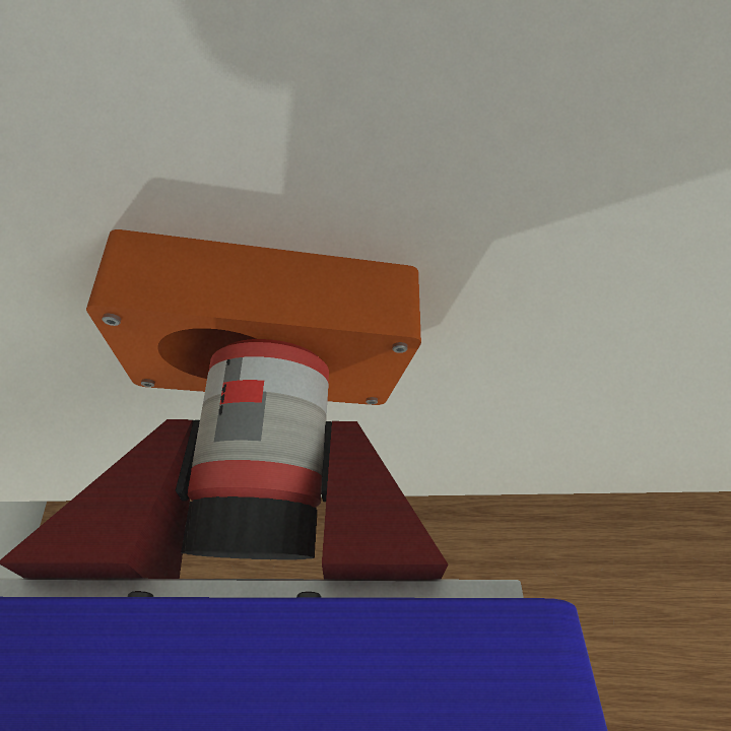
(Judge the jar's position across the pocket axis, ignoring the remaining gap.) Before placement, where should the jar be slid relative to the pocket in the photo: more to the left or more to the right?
It should be slid more to the left.
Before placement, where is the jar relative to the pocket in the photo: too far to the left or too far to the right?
It's too far to the right.
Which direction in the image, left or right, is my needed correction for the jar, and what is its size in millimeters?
Left, 14 mm
